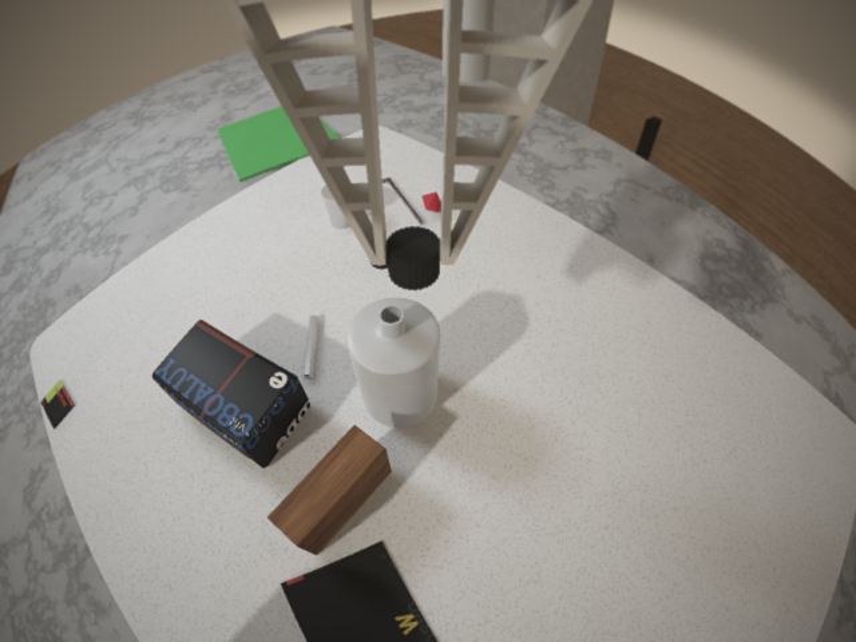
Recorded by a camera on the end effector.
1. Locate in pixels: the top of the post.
[391, 314]
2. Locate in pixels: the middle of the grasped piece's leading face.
[414, 271]
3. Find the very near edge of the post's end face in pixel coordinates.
[391, 325]
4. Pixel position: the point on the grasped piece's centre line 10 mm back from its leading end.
[413, 249]
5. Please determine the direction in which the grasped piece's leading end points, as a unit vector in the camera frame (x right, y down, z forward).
[0.00, 0.62, 0.79]
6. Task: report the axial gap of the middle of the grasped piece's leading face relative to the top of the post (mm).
33.2 mm
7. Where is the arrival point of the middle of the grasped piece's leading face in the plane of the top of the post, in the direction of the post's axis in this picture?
[415, 329]
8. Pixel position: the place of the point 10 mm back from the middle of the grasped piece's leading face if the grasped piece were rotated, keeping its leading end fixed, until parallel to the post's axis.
[413, 250]
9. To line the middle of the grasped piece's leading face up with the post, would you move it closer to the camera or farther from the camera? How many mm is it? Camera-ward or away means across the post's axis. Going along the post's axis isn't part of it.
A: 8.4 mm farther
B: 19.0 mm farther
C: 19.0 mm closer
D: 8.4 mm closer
A
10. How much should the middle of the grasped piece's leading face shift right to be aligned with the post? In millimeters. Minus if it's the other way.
-9.5
